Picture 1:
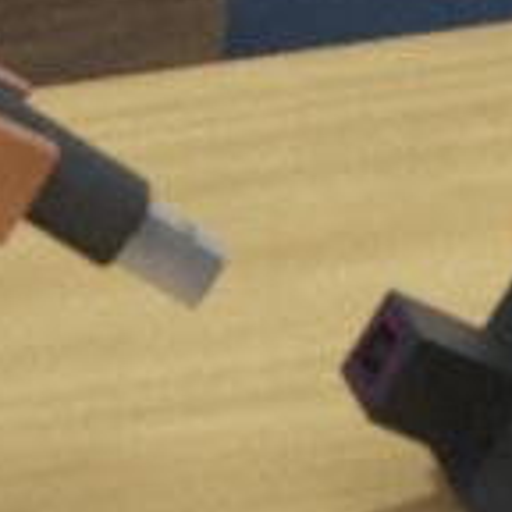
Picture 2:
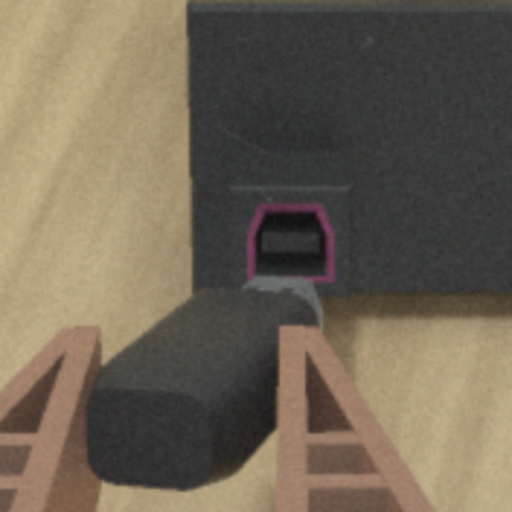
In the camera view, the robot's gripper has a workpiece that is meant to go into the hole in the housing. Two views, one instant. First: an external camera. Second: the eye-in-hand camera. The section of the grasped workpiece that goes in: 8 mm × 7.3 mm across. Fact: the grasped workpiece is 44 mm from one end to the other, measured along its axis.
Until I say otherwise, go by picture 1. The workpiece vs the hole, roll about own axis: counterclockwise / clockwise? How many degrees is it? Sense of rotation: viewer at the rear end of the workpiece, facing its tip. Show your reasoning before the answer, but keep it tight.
Across its tip, its midline runs from x=193, y=301 to x=227, y=253
Matched to the hole, that would run from x=193, y=301 to x=227, y=253
So it's rolled about 0°
Final answer: 0°
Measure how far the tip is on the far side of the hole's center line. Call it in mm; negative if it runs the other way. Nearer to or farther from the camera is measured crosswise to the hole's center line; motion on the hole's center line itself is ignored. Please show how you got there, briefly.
Picture 1: tip at x=210, y=277, hole at x=377, y=352
Picture 2: tip at x=284, y=312, hole at x=290, y=243
Let g be the gap along the axis, d the offset away from picture 1's camera, and s the offset downward in picture 1
s ≈ -0.3 mm
In picture 1 it looks 22.4 mm out along the axis: 0.89 g + 0.46 d = 22.4
In picture 2 it looks -0.6 mm across the axis (right is positive): -0.95 d + 0.31 s = -0.6
Solving: g = 24.9 mm, d = 0.5 mm
Final answer: 0.5
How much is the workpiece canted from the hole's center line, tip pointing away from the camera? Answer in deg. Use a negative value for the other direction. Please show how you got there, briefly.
If it were straight, the workpiece would be seen about 66° from end-on
It's seen about 78° from end-on
Its rear end leans 78 - 66 = 12° farther from the camera, so its tip points closer to the camera
Final answer: -12
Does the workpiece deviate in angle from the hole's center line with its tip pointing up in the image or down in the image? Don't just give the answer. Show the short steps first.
Tip at x=210, y=277
20 mm back along its center line: x=72, y=191
If it were straight, that would be at x=69, y=216
The difference has a component of 24.1 px up in the image
At about 8.46 px/mm, that's 24.1 / 8.46 = 2.8 mm
Its rear end leans asin(2.8 / 20) = 8° that way, so its tip points down in the image
Final answer: Down
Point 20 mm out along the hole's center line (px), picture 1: x=245, y=295
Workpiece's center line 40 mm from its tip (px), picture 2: x=162, y=426
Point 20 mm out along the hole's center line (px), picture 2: x=290, y=298
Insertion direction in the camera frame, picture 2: [-0.03, -0.34, 0.94]
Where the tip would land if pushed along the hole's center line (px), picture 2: x=285, y=242
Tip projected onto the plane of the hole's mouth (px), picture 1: x=376, y=349
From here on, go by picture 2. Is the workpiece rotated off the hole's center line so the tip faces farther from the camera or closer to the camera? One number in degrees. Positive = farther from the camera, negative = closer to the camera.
4
